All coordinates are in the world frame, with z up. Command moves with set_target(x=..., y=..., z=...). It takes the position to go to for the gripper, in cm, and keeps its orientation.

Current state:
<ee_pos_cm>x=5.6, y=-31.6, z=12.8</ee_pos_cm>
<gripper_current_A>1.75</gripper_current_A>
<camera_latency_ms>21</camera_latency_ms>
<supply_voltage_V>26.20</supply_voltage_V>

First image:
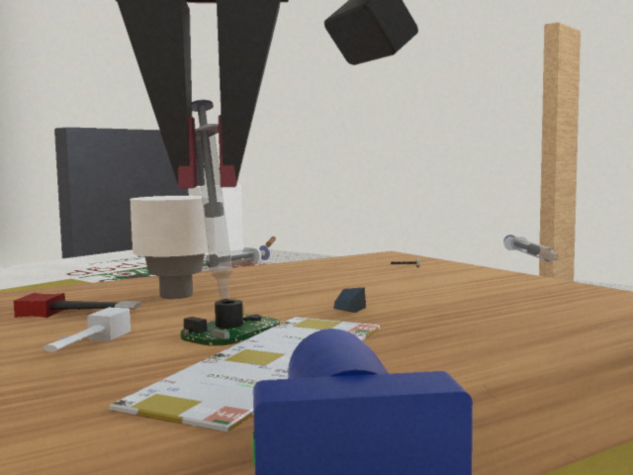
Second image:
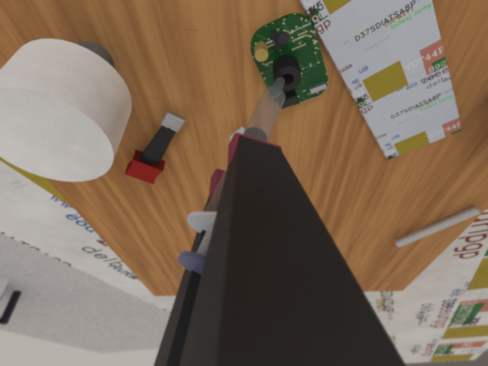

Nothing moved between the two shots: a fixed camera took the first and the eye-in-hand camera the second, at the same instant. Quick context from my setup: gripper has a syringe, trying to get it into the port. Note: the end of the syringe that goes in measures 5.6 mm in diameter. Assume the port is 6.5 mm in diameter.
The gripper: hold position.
set_target(x=5.6, y=-31.6, z=12.8)
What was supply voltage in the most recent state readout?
26.20 V
